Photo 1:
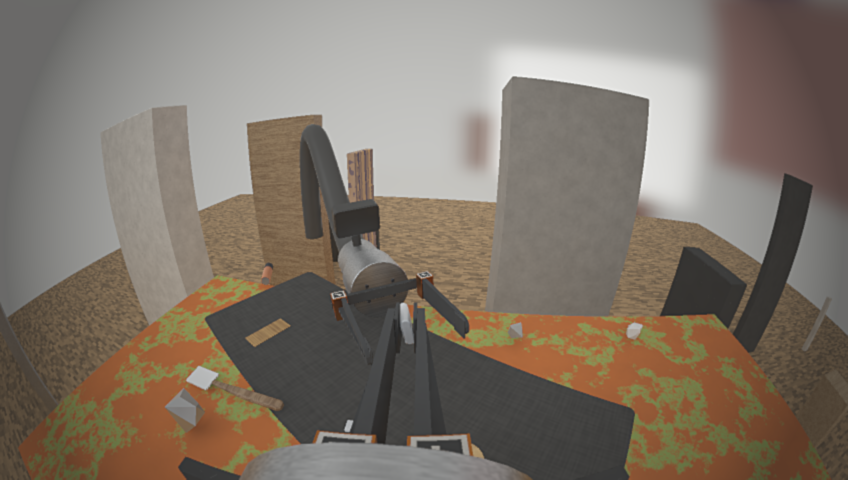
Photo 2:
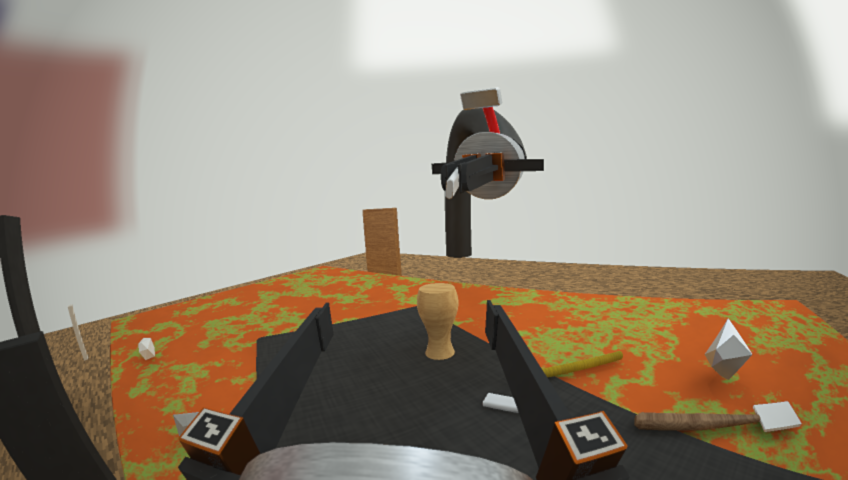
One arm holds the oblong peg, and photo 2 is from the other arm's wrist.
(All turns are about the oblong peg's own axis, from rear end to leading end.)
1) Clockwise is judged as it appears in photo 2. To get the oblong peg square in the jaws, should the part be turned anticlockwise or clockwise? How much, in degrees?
anticlockwise, 12.9 degrees
